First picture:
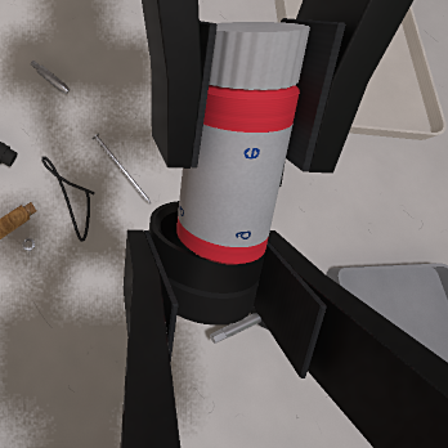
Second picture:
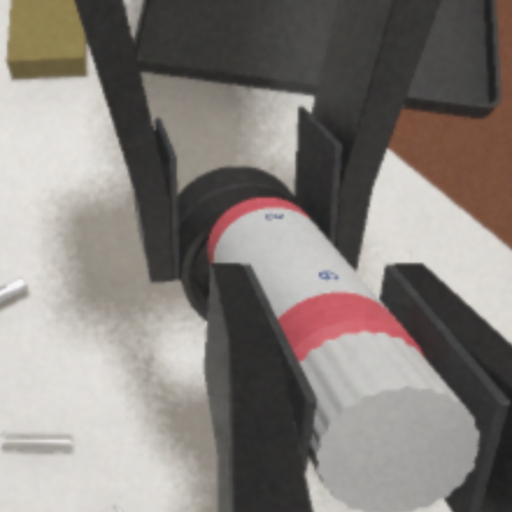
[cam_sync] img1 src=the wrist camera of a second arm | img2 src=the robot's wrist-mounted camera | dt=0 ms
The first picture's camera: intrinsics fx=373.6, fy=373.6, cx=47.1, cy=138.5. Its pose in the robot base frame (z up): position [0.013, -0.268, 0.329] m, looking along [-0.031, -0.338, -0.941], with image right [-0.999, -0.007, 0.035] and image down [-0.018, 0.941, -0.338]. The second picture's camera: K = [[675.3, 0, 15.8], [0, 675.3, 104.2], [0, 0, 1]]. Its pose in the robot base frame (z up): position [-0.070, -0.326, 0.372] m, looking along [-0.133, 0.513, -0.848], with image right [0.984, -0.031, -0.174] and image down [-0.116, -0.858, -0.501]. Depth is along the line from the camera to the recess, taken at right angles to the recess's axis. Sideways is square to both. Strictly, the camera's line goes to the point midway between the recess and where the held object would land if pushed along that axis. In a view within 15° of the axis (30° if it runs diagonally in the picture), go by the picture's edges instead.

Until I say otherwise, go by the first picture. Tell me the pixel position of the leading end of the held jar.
(218, 241)
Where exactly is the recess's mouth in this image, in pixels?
(205, 227)
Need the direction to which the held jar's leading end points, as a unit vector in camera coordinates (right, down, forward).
[0.04, 0.93, 0.38]
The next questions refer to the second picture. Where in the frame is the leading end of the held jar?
(258, 241)
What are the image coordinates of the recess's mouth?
(256, 273)
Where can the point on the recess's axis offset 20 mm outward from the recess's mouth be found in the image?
(284, 330)
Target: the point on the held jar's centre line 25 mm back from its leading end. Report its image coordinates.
(301, 306)
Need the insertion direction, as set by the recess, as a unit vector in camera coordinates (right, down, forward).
[0.05, -0.34, 0.94]
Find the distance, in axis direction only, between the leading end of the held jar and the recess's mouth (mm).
1.3 mm
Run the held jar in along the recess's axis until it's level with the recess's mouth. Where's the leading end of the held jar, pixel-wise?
(256, 238)
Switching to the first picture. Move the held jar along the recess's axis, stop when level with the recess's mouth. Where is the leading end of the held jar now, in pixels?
(217, 245)
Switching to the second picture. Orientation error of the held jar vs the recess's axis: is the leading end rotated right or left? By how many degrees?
Left, 3°
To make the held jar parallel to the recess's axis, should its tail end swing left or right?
Left
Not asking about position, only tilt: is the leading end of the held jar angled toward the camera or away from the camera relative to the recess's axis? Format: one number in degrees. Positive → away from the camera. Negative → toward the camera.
1
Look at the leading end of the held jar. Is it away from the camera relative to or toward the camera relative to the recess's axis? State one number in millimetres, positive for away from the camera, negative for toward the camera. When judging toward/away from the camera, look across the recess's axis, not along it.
-8.6
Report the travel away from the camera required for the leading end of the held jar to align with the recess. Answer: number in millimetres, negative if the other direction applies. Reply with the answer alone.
8.6
